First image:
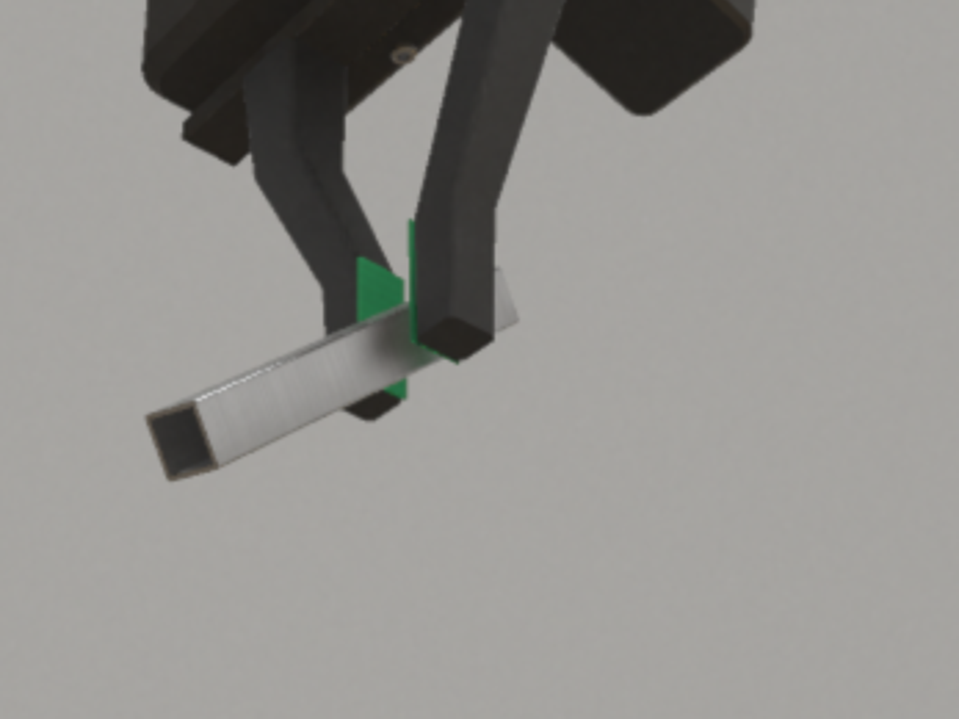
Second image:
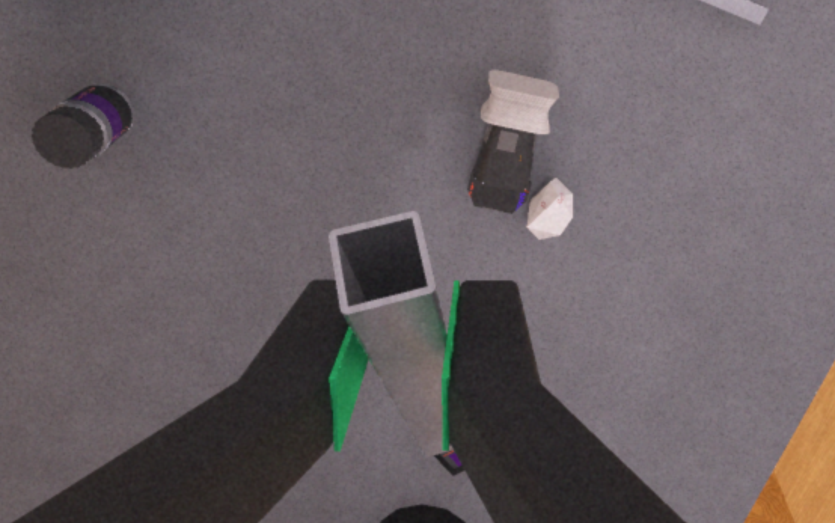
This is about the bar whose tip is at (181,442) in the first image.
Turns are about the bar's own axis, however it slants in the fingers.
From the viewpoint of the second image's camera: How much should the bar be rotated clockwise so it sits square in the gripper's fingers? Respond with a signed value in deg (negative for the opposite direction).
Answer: 15.0
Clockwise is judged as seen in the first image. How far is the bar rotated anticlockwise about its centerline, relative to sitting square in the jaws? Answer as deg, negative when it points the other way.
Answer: -15.0
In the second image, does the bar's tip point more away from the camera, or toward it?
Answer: Away
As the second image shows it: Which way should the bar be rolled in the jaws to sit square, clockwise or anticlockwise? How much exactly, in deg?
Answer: Clockwise, 15.0°
